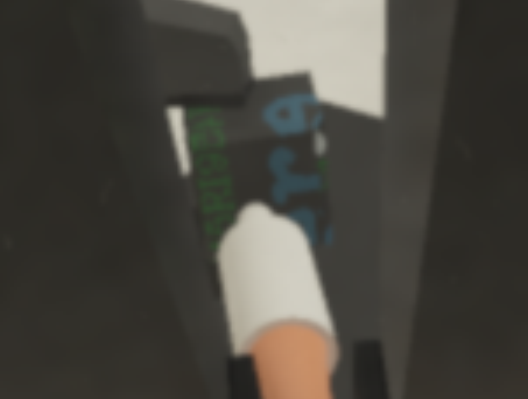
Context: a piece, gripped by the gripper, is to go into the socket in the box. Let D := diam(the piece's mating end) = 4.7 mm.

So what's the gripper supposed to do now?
Tilt the piece's tail end 3 degrees to the left, pivoting on its leading end. Move the piece 3.9 mm away from the viewer. Then push it straight in.
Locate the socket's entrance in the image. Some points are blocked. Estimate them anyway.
(257, 218)
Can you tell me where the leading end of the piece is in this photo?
(255, 218)
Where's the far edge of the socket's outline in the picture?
(259, 234)
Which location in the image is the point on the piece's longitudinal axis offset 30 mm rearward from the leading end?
(285, 350)
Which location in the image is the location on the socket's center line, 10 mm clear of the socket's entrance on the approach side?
(262, 257)
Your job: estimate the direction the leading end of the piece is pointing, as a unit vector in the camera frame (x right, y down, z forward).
[-0.13, -0.66, 0.74]
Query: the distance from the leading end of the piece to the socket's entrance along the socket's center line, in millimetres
6.2 mm
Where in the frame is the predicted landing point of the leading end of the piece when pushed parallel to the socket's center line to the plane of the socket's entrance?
(251, 195)
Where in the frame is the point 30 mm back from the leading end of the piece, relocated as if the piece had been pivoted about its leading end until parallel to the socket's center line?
(274, 354)
